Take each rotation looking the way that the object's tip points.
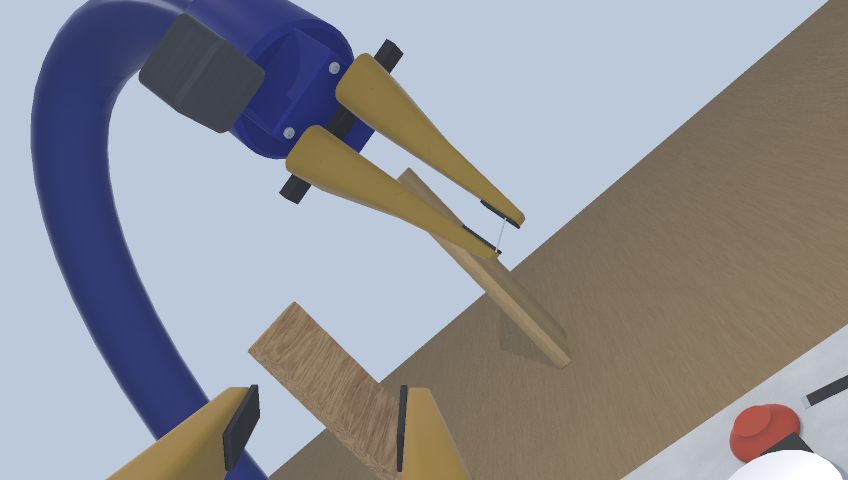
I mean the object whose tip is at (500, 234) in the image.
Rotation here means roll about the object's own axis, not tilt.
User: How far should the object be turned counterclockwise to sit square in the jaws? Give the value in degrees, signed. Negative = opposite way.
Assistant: 20
